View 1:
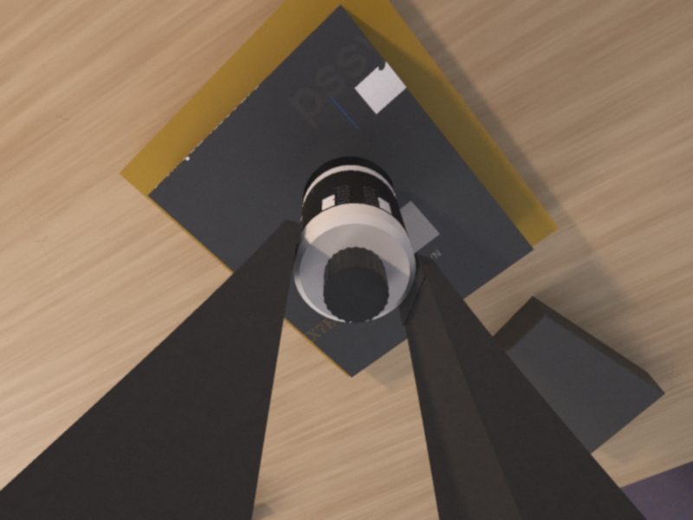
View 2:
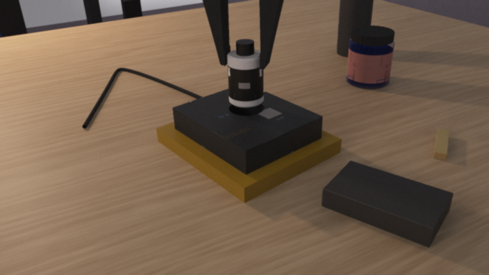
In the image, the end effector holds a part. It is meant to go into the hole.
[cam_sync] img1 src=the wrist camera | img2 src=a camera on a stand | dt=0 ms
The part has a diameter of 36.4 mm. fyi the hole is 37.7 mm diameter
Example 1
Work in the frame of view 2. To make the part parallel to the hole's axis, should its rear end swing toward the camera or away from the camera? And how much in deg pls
0°
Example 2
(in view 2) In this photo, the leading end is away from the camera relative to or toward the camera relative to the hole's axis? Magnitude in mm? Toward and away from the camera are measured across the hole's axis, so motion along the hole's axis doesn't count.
0.1 mm toward
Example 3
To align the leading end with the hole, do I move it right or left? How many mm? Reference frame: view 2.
0.1 mm left
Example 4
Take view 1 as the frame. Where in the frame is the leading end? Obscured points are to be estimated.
(350, 209)
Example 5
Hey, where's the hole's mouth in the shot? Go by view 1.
(349, 202)
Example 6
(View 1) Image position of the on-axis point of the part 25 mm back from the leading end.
(352, 236)
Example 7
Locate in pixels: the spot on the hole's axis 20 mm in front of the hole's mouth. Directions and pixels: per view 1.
(350, 221)
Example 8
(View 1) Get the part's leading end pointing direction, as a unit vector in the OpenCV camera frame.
[-0.02, -0.45, 0.89]
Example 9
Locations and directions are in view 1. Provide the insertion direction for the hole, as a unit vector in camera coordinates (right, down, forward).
[-0.02, -0.45, 0.89]
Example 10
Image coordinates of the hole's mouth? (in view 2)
(246, 108)
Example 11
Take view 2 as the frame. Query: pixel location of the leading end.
(246, 101)
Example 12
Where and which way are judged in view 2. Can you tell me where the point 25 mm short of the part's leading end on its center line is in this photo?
(245, 78)
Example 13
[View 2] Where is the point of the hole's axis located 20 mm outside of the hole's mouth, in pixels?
(246, 90)
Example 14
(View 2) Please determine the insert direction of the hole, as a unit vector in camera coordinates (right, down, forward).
[0.03, 0.87, 0.49]
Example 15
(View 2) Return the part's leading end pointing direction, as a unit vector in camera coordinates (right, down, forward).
[0.02, 0.87, 0.49]
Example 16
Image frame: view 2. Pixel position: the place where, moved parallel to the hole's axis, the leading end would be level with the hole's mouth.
(246, 108)
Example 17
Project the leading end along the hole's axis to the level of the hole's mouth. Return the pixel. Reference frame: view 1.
(349, 202)
